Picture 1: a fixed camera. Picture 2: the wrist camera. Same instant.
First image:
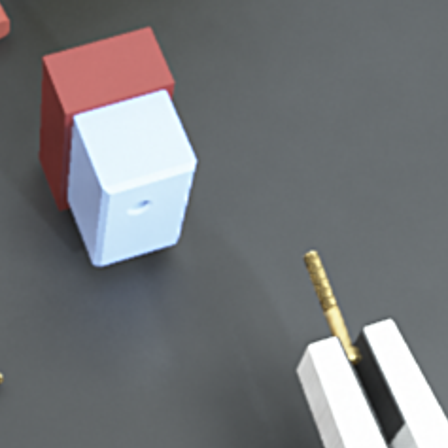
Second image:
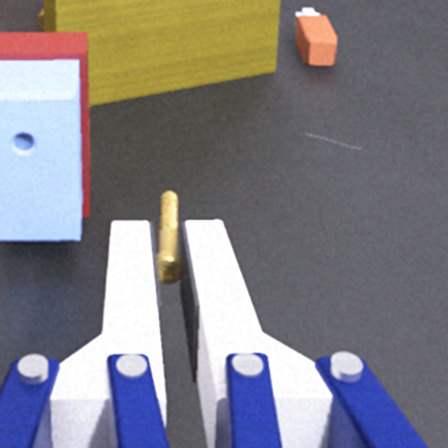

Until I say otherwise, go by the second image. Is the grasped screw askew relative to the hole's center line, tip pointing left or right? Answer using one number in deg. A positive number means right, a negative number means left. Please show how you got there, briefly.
Tip at (169, 198)
30 mm back along its center line: (167, 266)
If it were straight, that would be at (181, 277)
The difference has a component of 14.0 px left
At about 4.84 px/mm, that's 14.0 / 4.84 = 2.9 mm
Its back end leans asin(2.9 / 30) = 6° that way, so its tip points right
So: 6
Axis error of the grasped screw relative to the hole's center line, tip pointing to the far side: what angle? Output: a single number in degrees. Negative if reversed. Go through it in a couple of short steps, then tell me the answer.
If it were straight, the grasped screw would be seen about 32° from end-on
It's seen about 27° from end-on
Its back end leans 32 - 27 = 5° to the near side, so its tip points to the far side
So: 5
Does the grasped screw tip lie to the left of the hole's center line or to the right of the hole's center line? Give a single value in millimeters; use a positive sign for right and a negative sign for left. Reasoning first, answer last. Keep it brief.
Tip at (169, 198), hole at (23, 143)
Gap along the axis ≈ 26.7 mm
Pushed straight in, it lands at (161, 146)
Its miss has a component of 138.0 px right
Scale that way ≈ 3.63 px/mm
Offset = 138.0 / 3.63 = 38.0 mm
So: 38.0
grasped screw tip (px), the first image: (310, 255)
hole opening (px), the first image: (139, 207)
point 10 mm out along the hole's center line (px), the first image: (153, 239)
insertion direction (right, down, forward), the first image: [-0.32, -0.86, 0.41]
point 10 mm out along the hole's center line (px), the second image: (19, 161)
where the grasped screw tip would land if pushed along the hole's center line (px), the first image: (271, 170)
